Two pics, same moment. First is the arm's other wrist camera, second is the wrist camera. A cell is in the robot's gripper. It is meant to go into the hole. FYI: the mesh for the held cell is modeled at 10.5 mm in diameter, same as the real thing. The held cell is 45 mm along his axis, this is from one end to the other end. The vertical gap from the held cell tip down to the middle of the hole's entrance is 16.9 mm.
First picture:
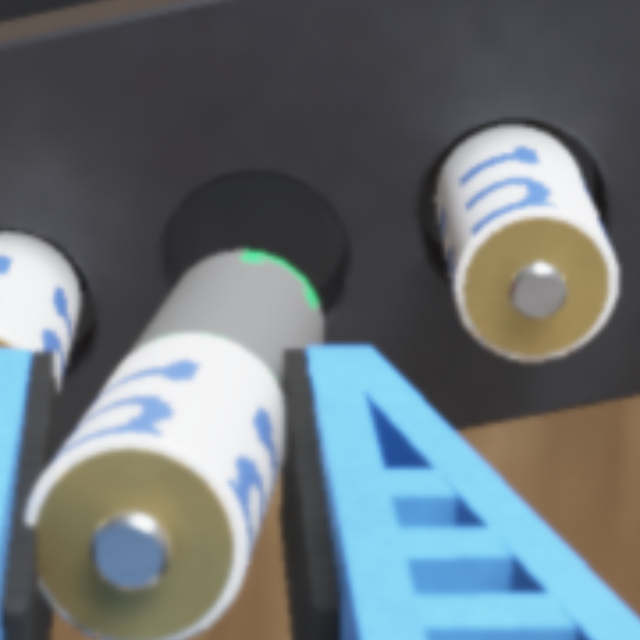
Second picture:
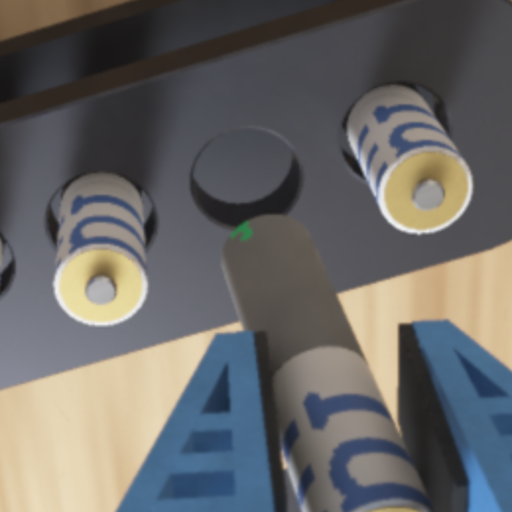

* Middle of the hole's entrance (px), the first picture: (254, 264)
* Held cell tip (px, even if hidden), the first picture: (244, 328)
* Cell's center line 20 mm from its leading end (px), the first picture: (203, 409)
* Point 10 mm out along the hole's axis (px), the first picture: (252, 311)
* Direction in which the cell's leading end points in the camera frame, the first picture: [0.15, -0.29, 0.95]
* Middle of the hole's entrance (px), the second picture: (246, 180)
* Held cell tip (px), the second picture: (266, 252)
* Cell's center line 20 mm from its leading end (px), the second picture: (310, 365)
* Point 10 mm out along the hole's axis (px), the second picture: (255, 215)
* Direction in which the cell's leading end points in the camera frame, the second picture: [-0.17, -0.57, 0.80]
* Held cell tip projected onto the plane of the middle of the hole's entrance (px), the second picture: (250, 189)
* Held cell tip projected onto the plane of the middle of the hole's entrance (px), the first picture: (249, 247)
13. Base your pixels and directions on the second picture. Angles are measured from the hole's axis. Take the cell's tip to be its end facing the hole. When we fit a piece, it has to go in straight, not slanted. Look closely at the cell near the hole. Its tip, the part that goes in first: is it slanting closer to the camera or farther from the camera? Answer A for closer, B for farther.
A
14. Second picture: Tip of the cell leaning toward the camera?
Yes
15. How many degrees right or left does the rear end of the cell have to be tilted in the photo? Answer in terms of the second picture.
4.1° left.
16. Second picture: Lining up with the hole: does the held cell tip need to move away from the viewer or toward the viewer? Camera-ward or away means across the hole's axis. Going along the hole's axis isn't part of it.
Toward
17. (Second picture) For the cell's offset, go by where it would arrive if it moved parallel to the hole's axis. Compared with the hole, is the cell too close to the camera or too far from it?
Too far
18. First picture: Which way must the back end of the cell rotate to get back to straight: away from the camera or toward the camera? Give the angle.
Away from the camera, 6.9°
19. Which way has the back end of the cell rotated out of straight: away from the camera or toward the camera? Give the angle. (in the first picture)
Toward the camera, 6.9°
